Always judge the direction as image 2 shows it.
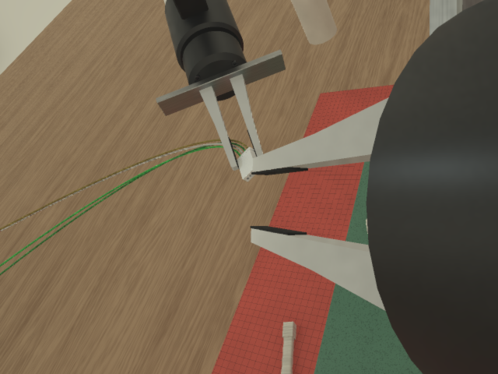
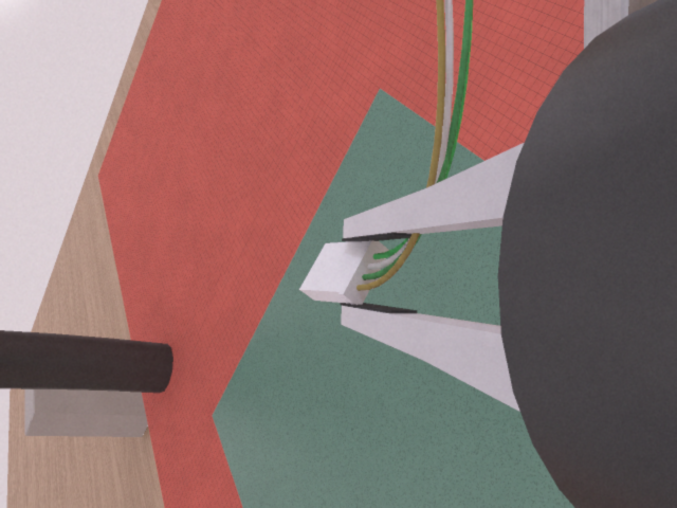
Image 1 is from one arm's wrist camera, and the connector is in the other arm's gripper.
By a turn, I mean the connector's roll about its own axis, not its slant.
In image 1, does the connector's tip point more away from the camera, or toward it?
Toward
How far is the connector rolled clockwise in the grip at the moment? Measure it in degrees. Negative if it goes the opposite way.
32
